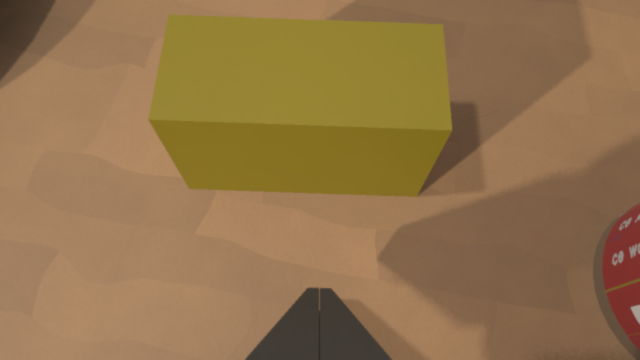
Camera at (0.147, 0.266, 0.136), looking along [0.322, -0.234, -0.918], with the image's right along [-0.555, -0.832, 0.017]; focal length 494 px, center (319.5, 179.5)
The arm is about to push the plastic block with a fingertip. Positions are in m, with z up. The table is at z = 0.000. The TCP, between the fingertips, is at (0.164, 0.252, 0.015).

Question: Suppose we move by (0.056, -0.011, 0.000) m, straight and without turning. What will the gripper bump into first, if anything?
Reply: The plastic block

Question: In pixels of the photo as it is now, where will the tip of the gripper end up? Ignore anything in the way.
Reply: (241, 107)

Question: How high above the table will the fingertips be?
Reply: 0.015 m

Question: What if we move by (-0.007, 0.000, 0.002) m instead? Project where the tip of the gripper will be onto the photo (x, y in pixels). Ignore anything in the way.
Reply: (336, 320)

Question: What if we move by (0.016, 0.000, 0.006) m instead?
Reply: (282, 235)
